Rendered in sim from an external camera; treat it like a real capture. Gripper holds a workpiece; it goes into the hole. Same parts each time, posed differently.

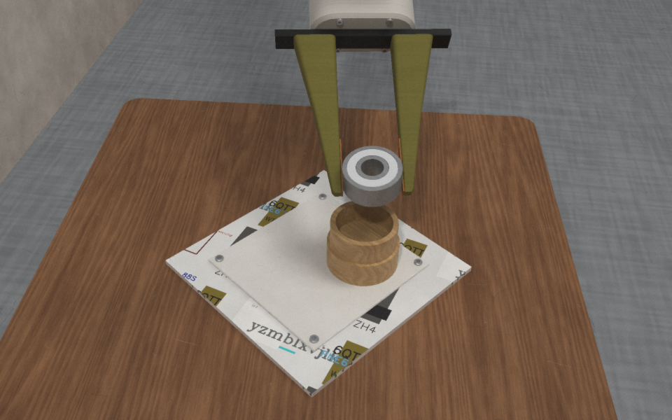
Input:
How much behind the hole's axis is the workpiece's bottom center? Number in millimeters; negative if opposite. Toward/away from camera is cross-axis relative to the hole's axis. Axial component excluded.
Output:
6.4
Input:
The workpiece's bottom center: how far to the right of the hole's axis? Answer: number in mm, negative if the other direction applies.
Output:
3.2
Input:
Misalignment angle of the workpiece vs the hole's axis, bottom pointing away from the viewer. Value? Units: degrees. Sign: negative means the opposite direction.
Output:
10.3

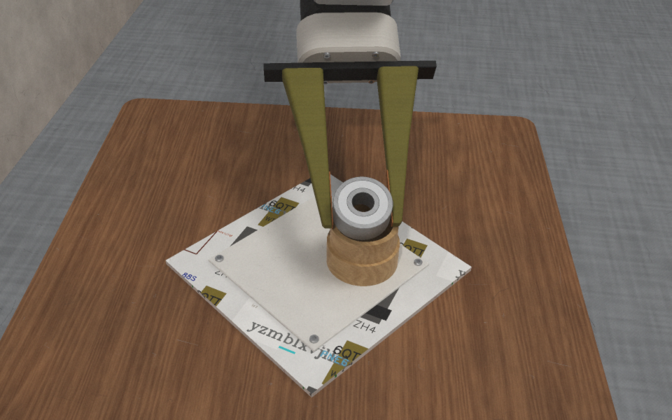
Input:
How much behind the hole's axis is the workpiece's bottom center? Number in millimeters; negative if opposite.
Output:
-0.4
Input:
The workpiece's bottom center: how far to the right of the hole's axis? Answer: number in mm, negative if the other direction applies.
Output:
-2.5
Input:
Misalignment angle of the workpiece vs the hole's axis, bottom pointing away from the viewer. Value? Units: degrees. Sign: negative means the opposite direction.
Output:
20.3

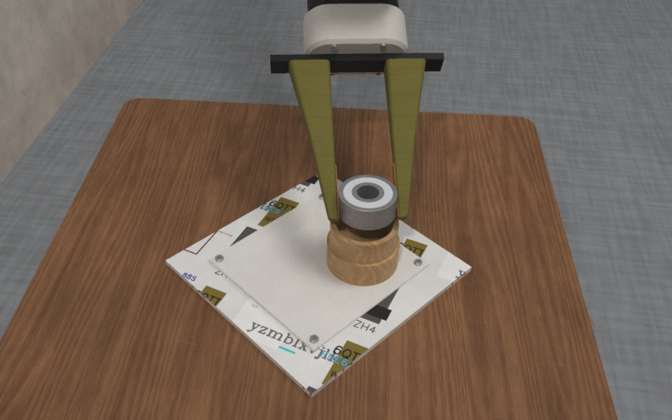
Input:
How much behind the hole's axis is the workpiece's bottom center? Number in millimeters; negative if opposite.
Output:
2.3
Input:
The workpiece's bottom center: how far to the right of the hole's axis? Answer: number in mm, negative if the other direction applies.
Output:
1.2
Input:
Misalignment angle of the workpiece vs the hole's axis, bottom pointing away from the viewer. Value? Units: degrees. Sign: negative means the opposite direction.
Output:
-1.1

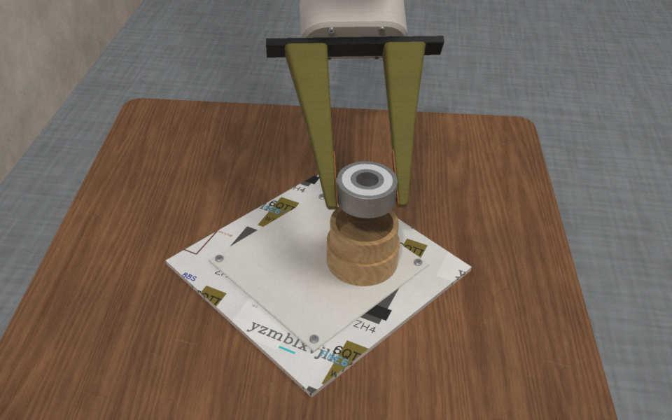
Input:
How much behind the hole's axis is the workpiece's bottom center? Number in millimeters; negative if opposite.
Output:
0.0
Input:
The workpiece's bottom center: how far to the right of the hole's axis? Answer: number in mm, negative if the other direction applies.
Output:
0.0
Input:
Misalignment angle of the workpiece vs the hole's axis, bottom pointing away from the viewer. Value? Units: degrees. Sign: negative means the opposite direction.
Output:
0.0

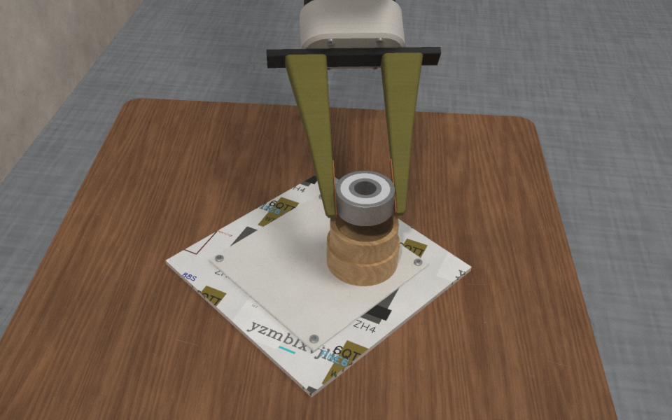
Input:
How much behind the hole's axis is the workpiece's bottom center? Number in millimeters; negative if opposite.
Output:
4.2
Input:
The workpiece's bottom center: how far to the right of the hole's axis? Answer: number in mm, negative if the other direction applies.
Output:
-0.6
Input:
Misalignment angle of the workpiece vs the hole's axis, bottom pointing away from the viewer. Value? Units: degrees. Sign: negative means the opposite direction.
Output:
-0.8

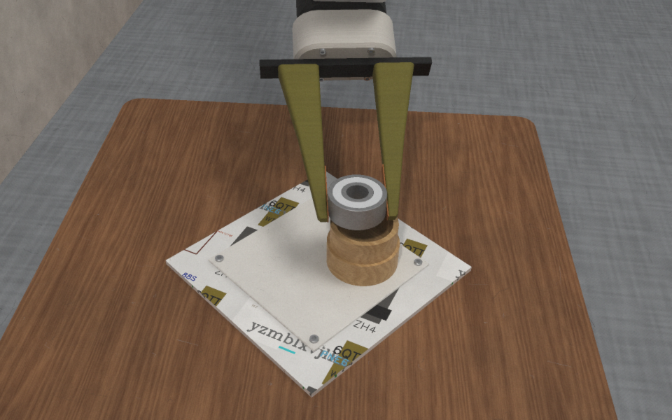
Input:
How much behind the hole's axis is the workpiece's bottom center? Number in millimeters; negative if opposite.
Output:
1.3
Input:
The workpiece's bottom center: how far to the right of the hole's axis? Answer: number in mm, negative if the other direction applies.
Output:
-5.5
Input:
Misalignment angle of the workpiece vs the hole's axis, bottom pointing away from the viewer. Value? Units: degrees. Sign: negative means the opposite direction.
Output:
-1.3

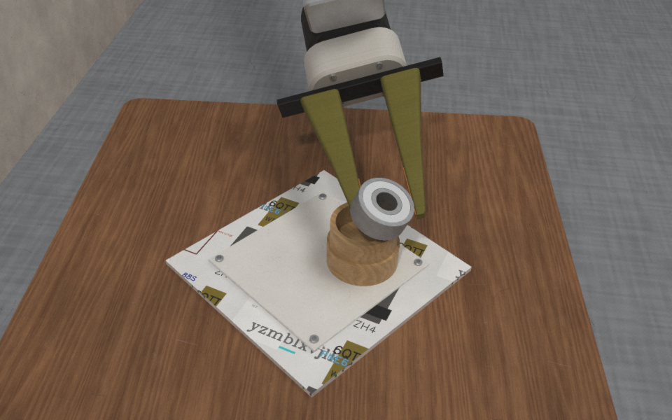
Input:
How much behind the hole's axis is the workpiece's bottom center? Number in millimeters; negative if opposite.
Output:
-3.5
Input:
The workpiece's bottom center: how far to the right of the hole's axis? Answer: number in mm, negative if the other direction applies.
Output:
8.3
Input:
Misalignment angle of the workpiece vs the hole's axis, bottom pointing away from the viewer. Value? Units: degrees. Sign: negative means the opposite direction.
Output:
10.6

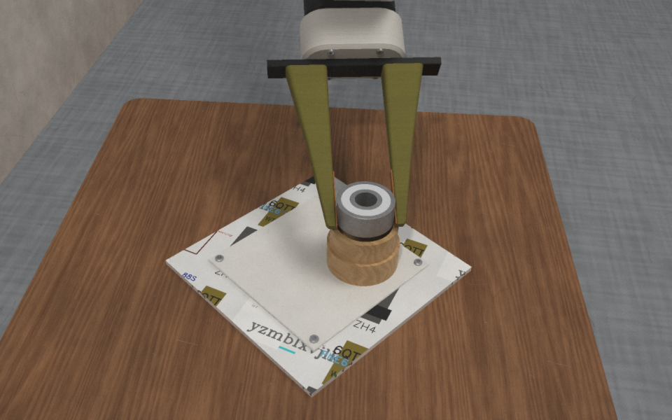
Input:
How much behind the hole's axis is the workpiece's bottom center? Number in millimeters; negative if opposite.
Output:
0.0
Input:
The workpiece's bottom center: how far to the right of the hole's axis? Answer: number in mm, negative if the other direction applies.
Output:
0.0
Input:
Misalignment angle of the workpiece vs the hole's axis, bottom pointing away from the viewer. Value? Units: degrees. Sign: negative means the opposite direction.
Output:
-0.1
